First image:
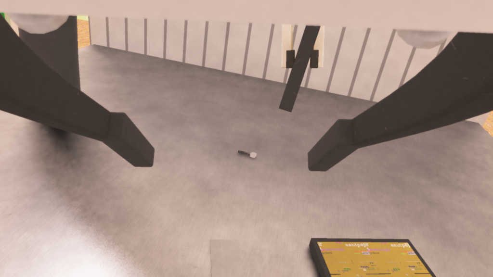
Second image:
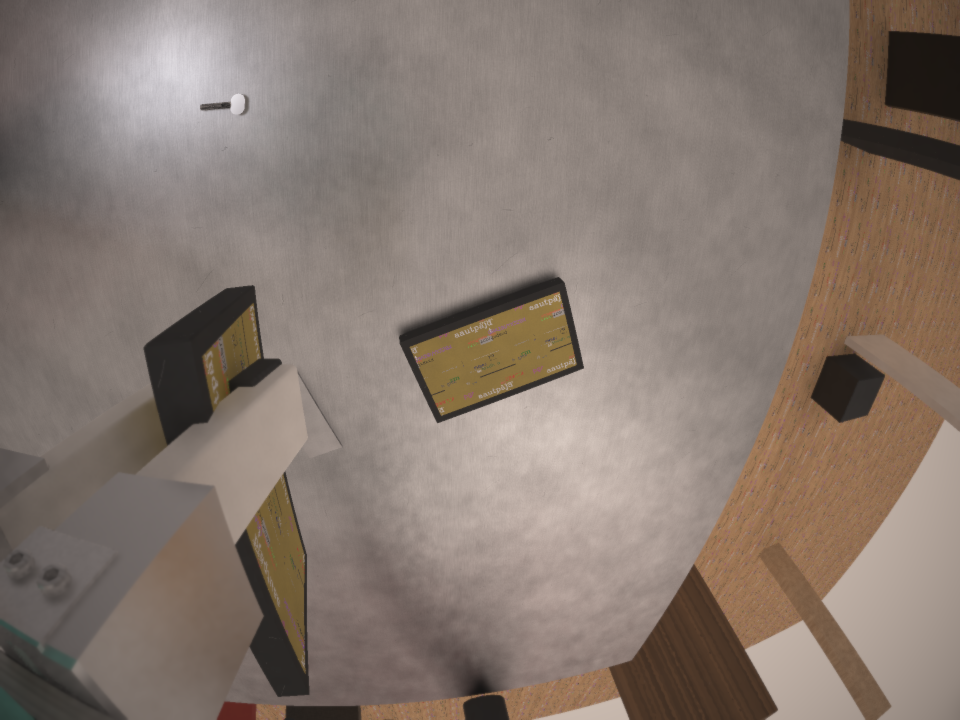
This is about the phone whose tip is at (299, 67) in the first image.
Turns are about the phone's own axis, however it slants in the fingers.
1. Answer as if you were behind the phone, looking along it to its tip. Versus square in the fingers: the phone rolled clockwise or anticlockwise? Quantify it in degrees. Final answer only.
anticlockwise, 17°
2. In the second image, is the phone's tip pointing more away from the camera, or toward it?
away
